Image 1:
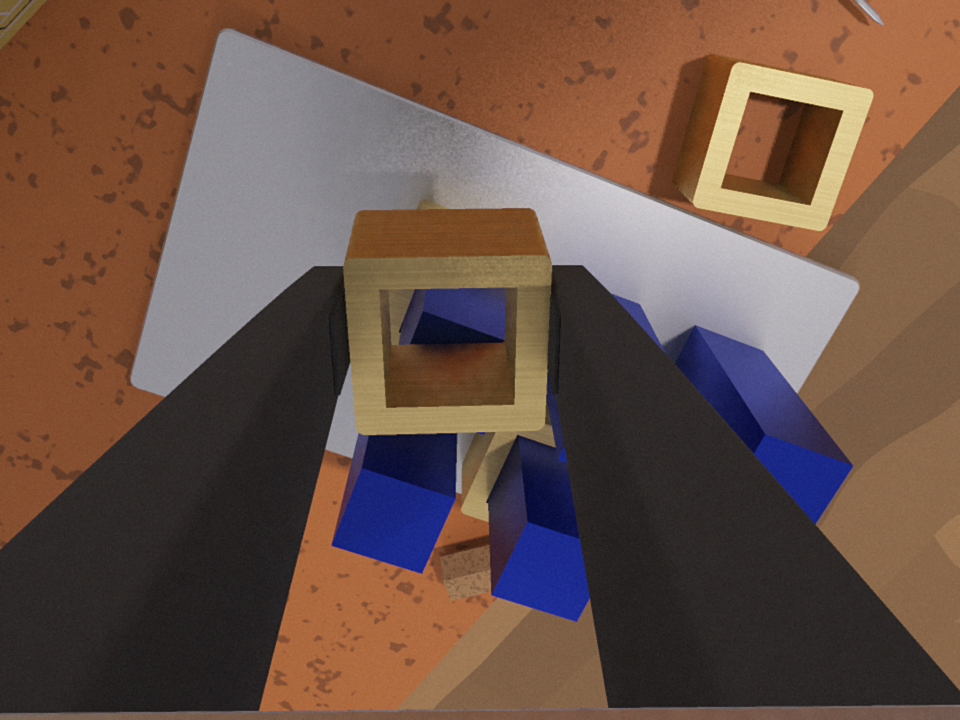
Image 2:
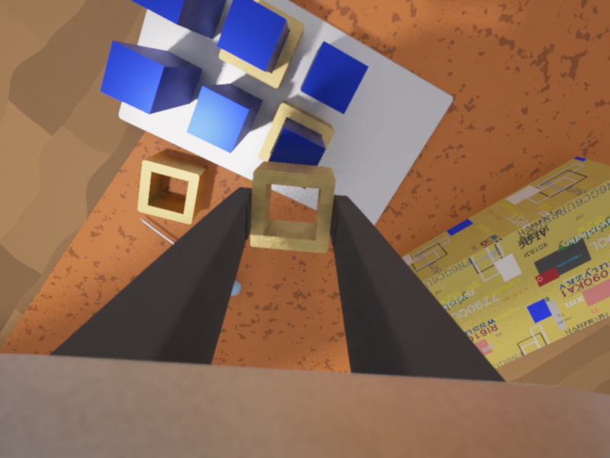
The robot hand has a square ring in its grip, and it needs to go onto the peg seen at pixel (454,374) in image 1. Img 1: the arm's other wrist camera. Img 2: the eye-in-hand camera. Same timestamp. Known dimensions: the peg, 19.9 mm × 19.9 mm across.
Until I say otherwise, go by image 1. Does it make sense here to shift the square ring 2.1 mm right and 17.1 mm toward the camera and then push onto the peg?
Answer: Not yet. That move goes the wrong way. Swing the square ring's rear end 2.4° left and 4.5° toward the camera, pivoting on its leading end. Twist it 21.4° clockwise, as seen from its rear end. Shift the square ring 2.1 mm right and 17.1 mm away from the camera. Then push it straight on.
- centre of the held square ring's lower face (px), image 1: (447, 292)
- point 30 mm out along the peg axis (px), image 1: (451, 455)
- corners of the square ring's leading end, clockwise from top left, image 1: (354, 209), (536, 207), (531, 366), (365, 369)
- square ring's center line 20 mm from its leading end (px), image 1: (449, 343)
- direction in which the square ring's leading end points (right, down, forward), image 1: [-0.05, -0.48, 0.88]
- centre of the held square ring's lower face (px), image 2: (294, 199)
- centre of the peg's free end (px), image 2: (294, 159)
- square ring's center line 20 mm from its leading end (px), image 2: (291, 211)
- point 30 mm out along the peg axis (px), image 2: (293, 178)
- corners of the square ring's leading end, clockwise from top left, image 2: (261, 160), (332, 167), (325, 234), (257, 228)
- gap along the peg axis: 1.9 mm
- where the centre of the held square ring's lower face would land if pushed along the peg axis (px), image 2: (294, 197)
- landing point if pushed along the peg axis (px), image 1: (447, 288)
